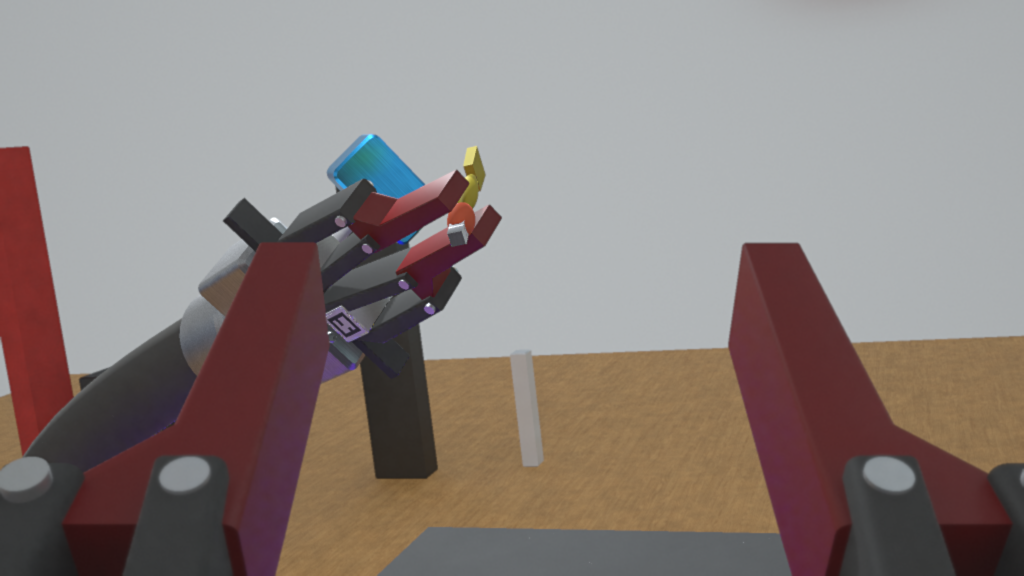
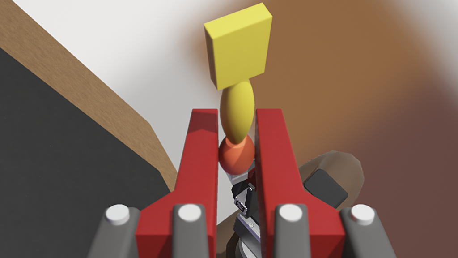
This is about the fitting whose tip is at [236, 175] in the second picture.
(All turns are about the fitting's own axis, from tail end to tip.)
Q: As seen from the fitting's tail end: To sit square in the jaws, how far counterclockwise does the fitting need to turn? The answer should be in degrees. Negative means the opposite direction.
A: -26
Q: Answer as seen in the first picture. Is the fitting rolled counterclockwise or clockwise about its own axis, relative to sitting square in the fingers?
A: clockwise
